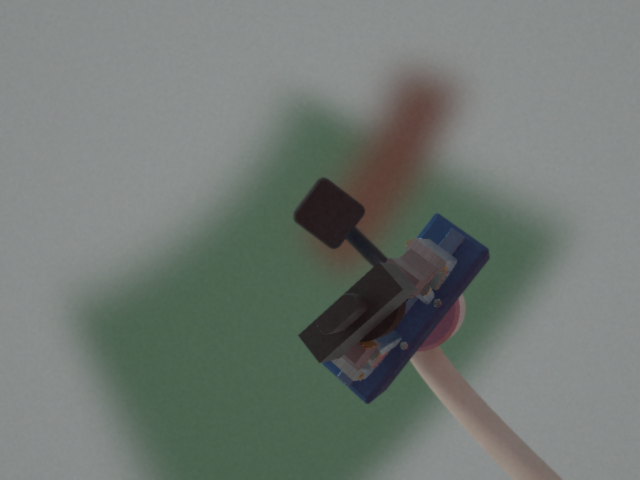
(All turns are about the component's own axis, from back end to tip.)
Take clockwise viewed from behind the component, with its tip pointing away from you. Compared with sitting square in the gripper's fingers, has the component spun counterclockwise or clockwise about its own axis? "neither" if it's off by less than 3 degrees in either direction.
Counterclockwise
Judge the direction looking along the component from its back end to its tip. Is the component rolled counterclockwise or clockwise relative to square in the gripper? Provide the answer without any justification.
Counterclockwise
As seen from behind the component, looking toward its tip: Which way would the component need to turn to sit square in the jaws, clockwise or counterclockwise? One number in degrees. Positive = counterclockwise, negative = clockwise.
-11
